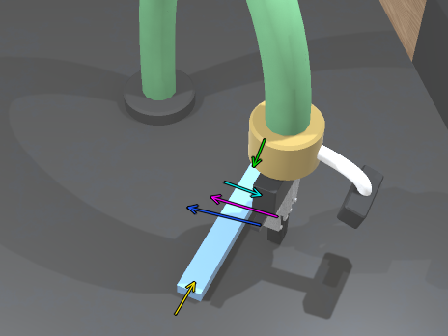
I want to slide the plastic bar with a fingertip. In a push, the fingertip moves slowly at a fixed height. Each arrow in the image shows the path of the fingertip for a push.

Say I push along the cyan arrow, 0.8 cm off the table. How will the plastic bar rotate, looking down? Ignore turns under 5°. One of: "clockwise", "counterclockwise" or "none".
clockwise
